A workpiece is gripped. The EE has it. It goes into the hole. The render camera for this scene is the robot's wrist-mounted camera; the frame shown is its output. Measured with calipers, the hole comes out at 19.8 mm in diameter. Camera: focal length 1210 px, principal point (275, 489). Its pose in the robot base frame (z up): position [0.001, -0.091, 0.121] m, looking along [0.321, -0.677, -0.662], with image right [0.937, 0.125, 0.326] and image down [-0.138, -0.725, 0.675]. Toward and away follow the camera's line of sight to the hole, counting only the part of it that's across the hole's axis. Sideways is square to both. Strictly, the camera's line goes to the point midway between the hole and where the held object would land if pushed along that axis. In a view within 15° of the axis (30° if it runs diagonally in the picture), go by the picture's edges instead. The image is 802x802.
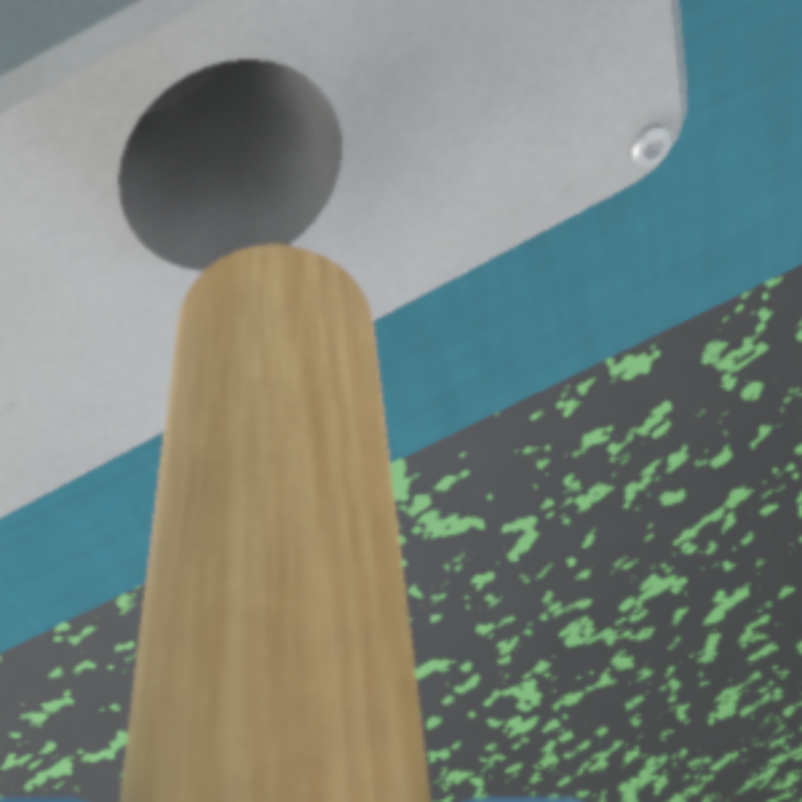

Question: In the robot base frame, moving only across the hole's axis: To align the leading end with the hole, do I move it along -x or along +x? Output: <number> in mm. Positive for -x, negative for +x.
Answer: 1
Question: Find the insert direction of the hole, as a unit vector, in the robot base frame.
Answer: [0.00, 0.00, -1.00]
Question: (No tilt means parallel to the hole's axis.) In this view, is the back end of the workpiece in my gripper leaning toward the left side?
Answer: Yes
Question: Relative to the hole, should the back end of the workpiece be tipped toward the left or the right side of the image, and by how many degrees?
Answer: Toward the right side, 14 degrees
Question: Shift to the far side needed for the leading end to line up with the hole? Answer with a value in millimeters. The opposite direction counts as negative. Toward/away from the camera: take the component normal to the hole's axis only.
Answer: -8
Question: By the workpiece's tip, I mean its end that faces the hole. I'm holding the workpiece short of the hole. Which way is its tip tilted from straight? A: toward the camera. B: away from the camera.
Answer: B
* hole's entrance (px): (232, 172)
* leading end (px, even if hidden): (275, 320)
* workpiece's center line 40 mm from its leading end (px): (275, 680)
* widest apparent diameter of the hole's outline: 236 px
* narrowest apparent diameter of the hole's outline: 198 px
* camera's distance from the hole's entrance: 10.6 cm
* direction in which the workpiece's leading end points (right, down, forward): [0.00, -0.63, 0.78]
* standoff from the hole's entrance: 10 mm
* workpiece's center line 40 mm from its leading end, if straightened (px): (485, 696)
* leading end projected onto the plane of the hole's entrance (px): (238, 254)
